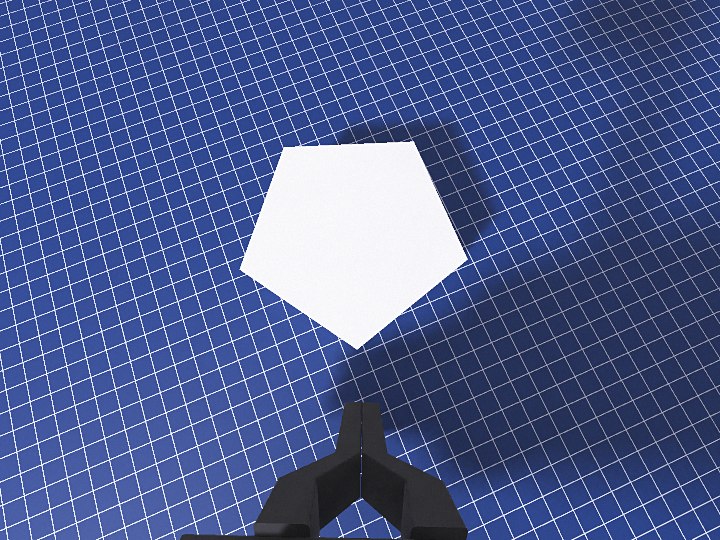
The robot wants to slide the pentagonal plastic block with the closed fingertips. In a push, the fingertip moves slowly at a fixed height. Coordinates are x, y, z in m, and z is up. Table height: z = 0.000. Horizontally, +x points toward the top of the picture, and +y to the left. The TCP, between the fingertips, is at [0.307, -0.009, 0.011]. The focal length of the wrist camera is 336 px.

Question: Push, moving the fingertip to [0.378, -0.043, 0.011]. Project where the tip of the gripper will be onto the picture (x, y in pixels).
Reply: [437, 248]

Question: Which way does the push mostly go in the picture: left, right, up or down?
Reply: up

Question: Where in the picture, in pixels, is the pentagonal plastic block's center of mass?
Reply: [353, 242]

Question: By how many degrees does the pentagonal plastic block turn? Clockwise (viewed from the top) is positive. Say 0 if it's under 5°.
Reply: -21

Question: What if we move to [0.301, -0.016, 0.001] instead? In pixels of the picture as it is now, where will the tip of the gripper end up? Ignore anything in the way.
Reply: [377, 436]

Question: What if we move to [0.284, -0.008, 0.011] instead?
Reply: [357, 490]
